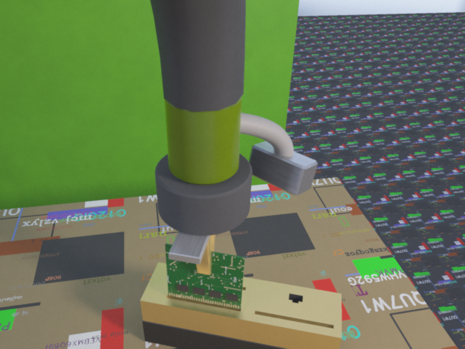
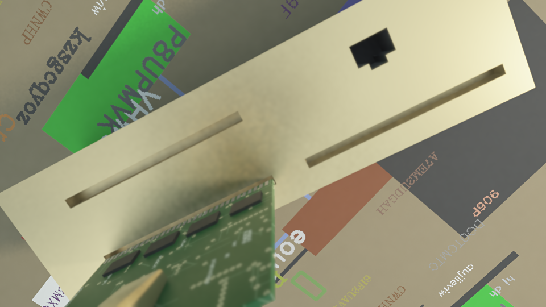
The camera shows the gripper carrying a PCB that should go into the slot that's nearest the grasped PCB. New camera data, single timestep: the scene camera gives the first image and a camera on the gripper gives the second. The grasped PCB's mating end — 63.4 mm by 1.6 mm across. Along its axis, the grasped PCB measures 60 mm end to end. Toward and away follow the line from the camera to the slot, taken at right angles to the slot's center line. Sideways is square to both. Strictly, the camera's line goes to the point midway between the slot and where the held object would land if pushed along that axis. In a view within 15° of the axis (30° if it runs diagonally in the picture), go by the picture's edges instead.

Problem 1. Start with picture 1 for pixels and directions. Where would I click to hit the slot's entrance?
(203, 302)
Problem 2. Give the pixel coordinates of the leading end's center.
(204, 301)
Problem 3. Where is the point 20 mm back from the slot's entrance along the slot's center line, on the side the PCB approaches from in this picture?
(203, 286)
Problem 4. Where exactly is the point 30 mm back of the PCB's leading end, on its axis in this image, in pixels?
(204, 277)
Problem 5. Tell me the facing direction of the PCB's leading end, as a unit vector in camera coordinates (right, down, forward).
[-0.04, 0.83, 0.56]
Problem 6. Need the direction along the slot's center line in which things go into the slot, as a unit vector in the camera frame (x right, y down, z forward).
[-0.03, 0.83, 0.56]
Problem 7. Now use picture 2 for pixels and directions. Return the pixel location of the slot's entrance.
(187, 221)
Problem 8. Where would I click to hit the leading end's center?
(187, 221)
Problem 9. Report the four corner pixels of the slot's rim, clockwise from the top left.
(103, 256), (271, 174), (276, 184), (108, 264)
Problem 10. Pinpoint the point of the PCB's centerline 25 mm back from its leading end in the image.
(165, 262)
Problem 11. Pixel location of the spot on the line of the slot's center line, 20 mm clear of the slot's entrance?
(169, 251)
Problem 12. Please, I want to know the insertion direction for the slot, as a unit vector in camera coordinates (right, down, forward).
[0.01, -0.24, 0.97]
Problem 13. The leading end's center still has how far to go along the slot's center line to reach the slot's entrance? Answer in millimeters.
1.6 mm
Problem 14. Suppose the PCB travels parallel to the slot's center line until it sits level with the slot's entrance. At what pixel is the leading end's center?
(189, 219)
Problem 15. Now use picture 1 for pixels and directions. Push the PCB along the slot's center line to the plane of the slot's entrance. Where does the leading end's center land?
(204, 302)
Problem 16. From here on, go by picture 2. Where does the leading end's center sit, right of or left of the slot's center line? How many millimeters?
right, 0.3 mm
